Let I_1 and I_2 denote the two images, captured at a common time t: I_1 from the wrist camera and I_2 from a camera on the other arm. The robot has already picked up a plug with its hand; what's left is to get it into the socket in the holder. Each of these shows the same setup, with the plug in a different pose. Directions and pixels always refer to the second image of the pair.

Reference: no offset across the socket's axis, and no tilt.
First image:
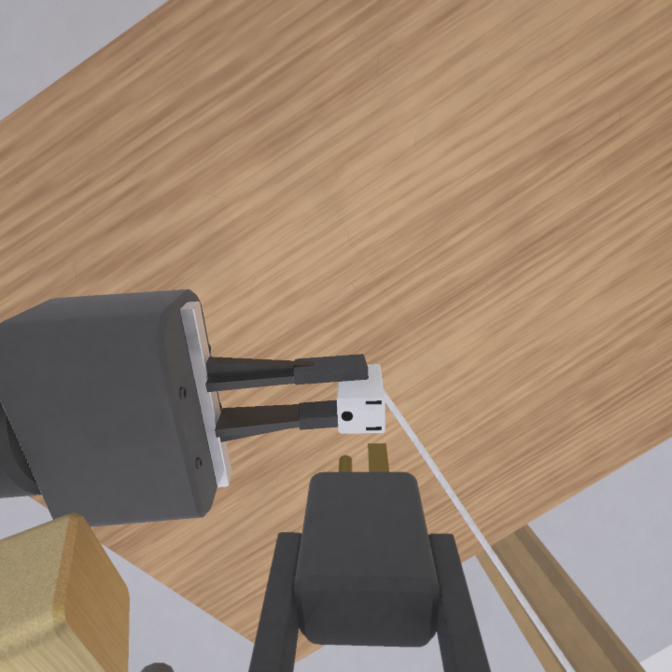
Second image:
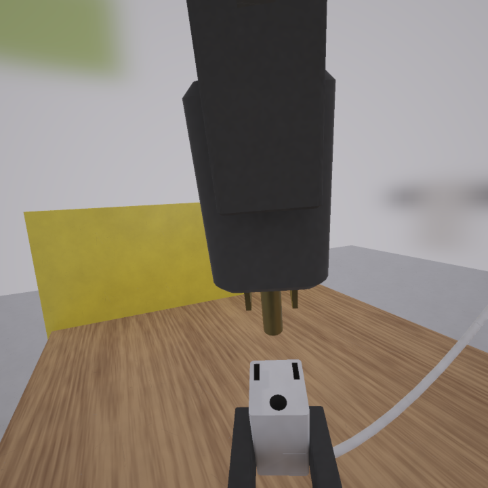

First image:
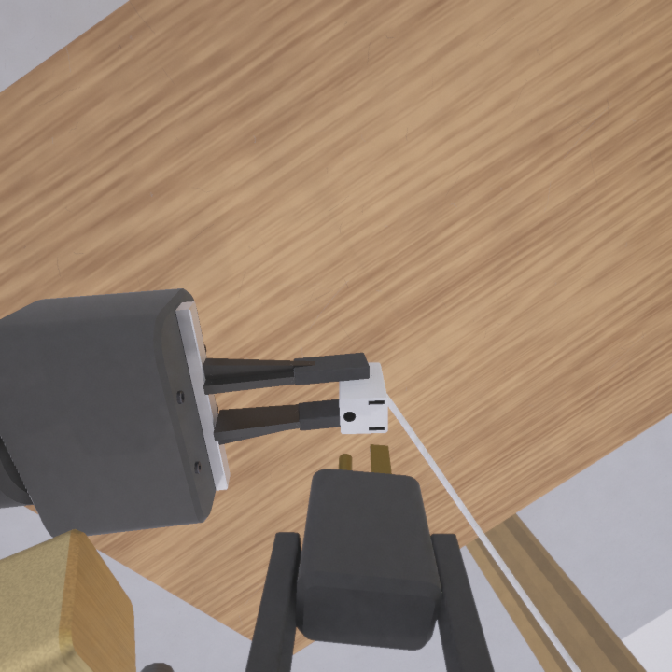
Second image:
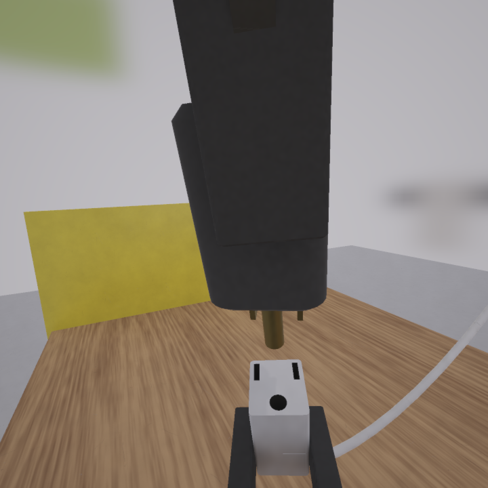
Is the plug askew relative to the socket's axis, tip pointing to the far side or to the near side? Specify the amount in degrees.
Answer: 2° to the far side

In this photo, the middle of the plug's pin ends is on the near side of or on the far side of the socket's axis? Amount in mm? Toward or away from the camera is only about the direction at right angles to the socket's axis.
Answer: 2.0 mm to the near side

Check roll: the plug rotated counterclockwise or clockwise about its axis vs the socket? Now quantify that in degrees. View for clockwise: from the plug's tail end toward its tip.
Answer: 7° clockwise

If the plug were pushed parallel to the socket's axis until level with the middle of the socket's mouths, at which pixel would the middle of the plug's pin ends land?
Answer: (280, 390)
